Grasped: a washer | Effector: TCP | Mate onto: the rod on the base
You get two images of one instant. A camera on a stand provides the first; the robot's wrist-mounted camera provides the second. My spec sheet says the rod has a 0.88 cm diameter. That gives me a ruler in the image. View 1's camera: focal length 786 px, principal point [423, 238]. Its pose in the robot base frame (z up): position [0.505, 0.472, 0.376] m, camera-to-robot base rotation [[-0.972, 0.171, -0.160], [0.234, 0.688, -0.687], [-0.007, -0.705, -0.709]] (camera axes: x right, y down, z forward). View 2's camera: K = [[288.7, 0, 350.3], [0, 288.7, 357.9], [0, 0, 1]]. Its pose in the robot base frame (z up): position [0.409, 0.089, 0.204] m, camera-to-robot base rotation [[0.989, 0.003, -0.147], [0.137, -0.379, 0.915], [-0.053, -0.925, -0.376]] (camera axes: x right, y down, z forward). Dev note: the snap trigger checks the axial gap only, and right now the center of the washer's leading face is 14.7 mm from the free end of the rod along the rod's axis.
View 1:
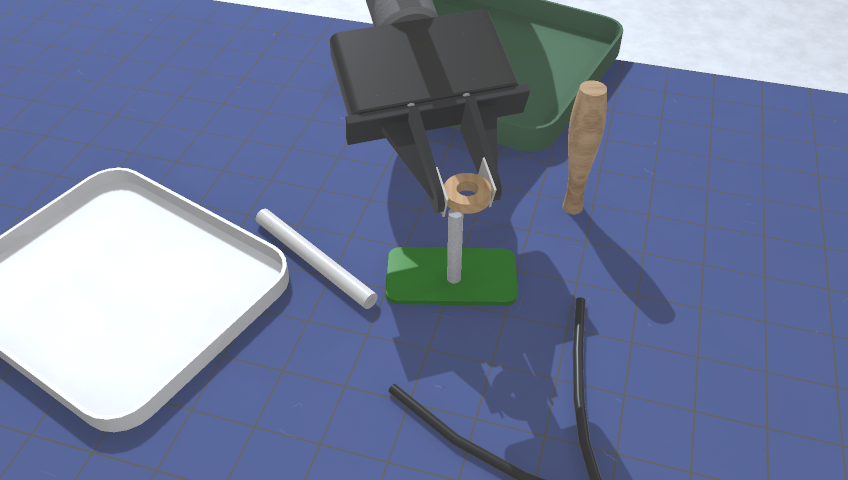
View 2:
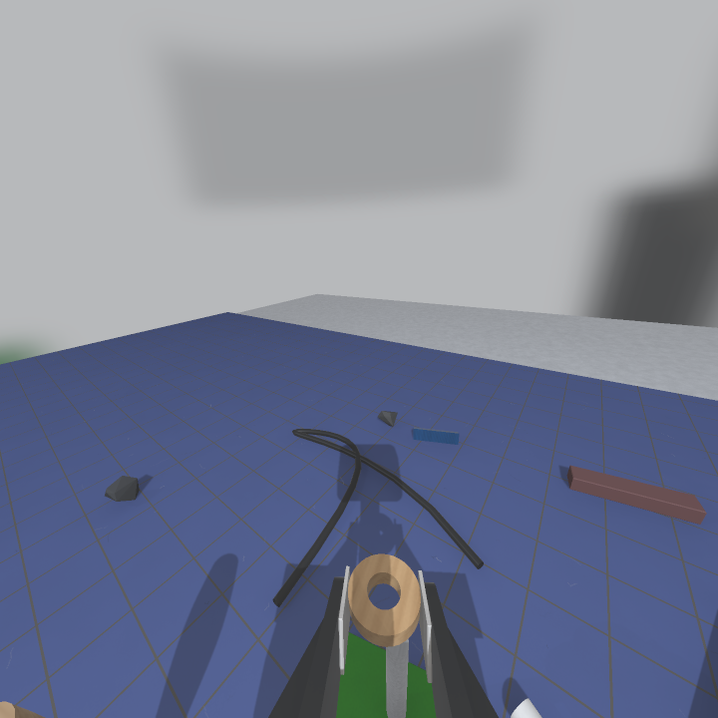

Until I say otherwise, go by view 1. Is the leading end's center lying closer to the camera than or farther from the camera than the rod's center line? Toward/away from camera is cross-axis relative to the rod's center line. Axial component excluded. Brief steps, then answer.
View 1: leading end at [467, 197], rod at [455, 212]
View 2: leading end at [384, 601], rod at [397, 640]
Let g be the gap along the axis, d the offset away from view 1's camera, and s the offset to the right in view 1
s ≈ 6.1 mm
In view 1 it looks 8.6 mm out along the axis: 0.73 g + 0.69 d - 0.01 s = 8.6
In view 2 it looks 10.0 mm out along the axis: 0.4 g - 0.88 d + 0.24 s = 10.0
Solving: g = 14.7 mm, d = -3.0 mm
So: Closer
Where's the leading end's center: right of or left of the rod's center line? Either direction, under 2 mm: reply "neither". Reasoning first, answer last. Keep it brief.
Leading end at [467, 197], rod at [455, 212]
Gap along the axis ≈ 14.7 mm
Pushed straight on, it lands at [466, 216]
Its miss has a component of 10.5 px right
Scale that way ≈ 1.72 px/mm
Offset = 10.5 / 1.72 = 6.1 mm
So: Right
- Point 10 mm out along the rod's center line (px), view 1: [456, 199]
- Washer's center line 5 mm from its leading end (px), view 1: [467, 191]
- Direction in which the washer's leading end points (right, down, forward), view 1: [0.01, 0.70, 0.71]
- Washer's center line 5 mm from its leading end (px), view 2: [383, 593]
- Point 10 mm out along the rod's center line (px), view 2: [397, 625]
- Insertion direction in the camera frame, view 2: [0.05, 0.93, 0.38]
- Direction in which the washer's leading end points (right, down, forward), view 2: [0.05, 0.93, 0.37]
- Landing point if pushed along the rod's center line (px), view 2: [384, 624]
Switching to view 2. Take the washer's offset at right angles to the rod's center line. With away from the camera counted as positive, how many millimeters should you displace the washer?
-4.7 mm
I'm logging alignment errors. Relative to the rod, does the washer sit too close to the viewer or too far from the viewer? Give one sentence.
It sits too far from the viewer.
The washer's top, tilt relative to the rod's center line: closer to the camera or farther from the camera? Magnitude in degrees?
0°
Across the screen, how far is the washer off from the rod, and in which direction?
4.9 mm to the left
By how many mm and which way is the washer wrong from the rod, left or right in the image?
4.9 mm left
